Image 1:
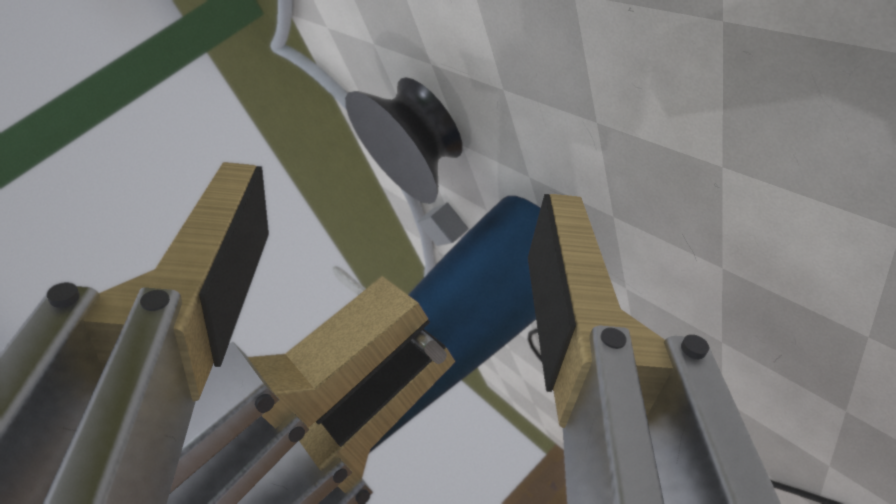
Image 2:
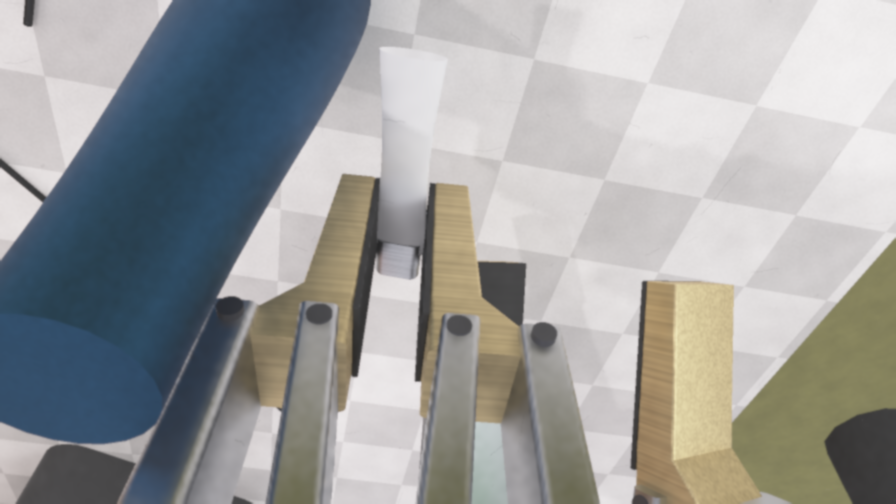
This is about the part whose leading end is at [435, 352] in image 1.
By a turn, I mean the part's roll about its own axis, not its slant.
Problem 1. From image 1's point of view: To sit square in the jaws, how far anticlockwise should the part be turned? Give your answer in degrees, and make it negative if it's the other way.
-8
